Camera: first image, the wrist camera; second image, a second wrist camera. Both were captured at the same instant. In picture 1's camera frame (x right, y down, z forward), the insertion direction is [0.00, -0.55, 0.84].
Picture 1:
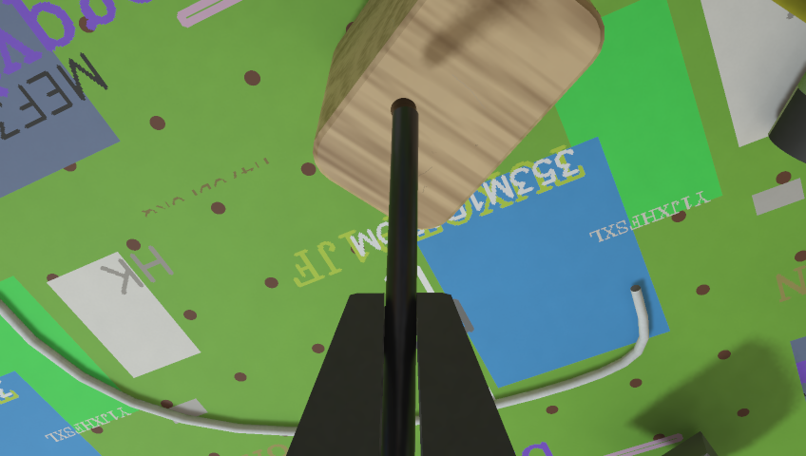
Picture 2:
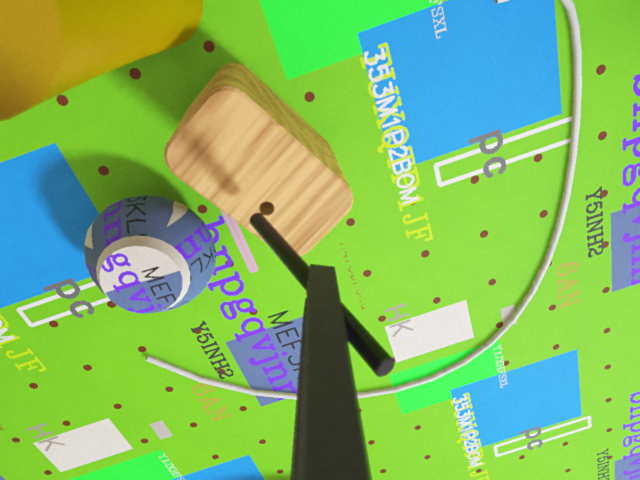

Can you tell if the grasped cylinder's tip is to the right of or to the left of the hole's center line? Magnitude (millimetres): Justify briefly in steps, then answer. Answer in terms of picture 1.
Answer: Leading end at (405, 114), hole at (403, 109)
Gap along the axis ≈ 9.5 mm
Pushed straight in, it lands at (405, 93)
Its miss has a component of 1.9 px to the right
Scale that way ≈ 5.18 px/mm
Offset = 1.9 / 5.18 = 0.4 mm
Final answer: Right, 0.4 mm
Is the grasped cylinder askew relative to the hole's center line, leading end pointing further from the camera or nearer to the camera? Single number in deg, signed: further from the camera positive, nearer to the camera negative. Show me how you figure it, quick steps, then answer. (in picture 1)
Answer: If it were straight, the grasped cylinder would be seen about 25° from end-on
It's seen about 47° from end-on
Its rear end leans 47 - 25 = 22° further from the camera, so its leading end points nearer to the camera
Final answer: -22
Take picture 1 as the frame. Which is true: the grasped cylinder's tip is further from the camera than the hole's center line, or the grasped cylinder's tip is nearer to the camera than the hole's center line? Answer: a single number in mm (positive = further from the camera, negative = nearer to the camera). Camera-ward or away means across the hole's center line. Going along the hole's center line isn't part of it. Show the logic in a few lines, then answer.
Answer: Picture 1: leading end at (405, 114), hole at (403, 109)
Picture 2: leading end at (256, 219), hole at (266, 208)
Let g be the gap along the axis, d the offset away from picture 1's camera, and s the offset to the right in picture 1
s ≈ 0.4 mm
In picture 1 it looks 0.8 mm out along the axis: 0.41 g + 0.91 d = 0.8
In picture 2 it looks -3.3 mm across the axis (right is positive): 0.99 d + 0.11 s = -3.3
Solving: g = 9.4 mm, d = -3.4 mm
Final answer: -3.4
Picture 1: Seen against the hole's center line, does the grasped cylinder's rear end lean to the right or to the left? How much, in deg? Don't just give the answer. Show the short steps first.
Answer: Leading end at (405, 114)
50 mm back along its center line: (399, 370)
If it were straight, that would be at (406, 280)
The difference has a component of 7.4 px to the left
At about 7.38 px/mm, that's 7.4 / 7.38 = 1.0 mm
Its rear end leans asin(1.0 / 50) = 1° that way, so its leading end points to the right
Final answer: Left, 1°
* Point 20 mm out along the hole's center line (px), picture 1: (403, 158)
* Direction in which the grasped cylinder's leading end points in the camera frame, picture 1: [0.02, -0.82, 0.57]
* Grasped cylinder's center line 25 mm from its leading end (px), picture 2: (291, 259)
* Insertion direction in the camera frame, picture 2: [-0.11, -0.46, 0.88]
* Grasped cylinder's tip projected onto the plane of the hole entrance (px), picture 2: (256, 206)
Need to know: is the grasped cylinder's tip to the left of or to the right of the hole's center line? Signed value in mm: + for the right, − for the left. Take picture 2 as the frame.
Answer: -3.3
